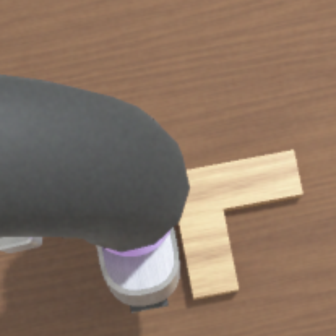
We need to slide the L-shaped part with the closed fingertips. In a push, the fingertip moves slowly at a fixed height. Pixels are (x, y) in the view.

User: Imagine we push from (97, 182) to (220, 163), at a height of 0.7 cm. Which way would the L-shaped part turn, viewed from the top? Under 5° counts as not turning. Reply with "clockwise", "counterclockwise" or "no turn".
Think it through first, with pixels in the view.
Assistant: In the view, it goes mostly right.
The center of mass is at (225, 212).
The push's line passes above the center of mass.
Pushing right, above the center of mass, turns it clockwise.
Answer: clockwise
